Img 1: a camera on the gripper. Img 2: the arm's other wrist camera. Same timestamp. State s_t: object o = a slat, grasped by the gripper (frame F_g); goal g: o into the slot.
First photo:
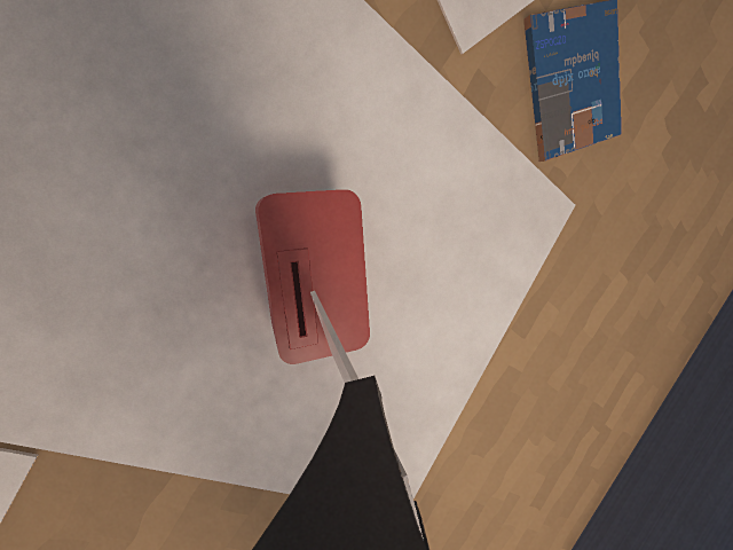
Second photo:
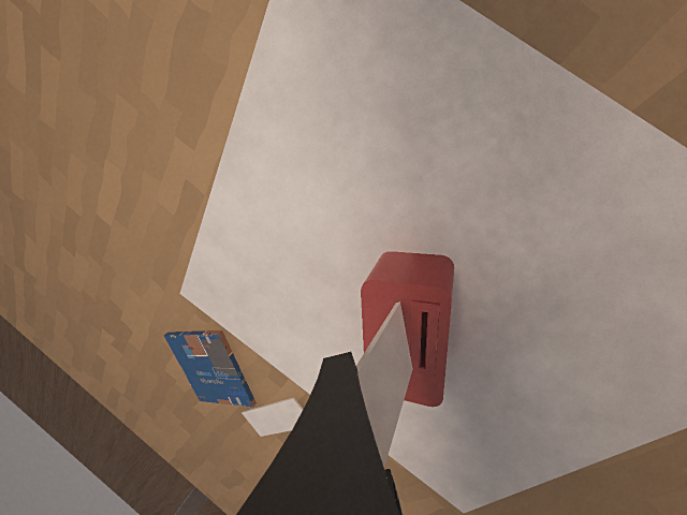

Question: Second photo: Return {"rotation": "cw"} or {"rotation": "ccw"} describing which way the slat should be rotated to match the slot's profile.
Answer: {"rotation": "cw"}
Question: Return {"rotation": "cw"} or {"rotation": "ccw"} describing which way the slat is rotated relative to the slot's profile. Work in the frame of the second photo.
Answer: {"rotation": "ccw"}
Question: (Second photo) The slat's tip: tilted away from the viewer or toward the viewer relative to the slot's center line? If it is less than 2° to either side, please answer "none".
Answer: away
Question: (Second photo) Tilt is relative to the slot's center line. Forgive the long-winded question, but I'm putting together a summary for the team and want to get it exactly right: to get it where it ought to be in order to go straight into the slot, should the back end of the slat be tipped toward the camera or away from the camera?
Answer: Away
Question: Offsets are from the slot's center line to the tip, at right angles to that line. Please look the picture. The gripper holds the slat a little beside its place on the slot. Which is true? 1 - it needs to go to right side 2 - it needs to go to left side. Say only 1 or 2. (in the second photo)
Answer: 1
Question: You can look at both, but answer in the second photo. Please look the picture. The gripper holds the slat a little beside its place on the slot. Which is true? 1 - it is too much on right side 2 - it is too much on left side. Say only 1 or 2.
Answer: 2
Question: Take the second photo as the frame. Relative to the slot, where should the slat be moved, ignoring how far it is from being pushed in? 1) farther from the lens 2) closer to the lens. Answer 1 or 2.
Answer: 1
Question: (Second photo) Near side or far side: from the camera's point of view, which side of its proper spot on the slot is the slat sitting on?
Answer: Near side
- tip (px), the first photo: [323, 323]
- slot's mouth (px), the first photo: [299, 300]
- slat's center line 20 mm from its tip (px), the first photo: [333, 345]
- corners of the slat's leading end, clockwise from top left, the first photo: [310, 292], [314, 290], [335, 350], [331, 352]
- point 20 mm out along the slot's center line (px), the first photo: [305, 311]
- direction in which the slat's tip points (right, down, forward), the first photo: [-0.36, -0.41, 0.84]
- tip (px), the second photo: [404, 335]
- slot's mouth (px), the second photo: [423, 341]
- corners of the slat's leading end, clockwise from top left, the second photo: [396, 302], [400, 302], [412, 368], [408, 368]
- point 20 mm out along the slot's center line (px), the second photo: [419, 363]
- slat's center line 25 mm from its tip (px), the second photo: [396, 356]
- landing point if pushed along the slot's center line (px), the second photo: [408, 324]
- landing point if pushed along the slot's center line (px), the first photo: [318, 316]
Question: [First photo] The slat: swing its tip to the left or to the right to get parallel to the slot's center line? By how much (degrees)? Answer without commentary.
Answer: 1.2° right
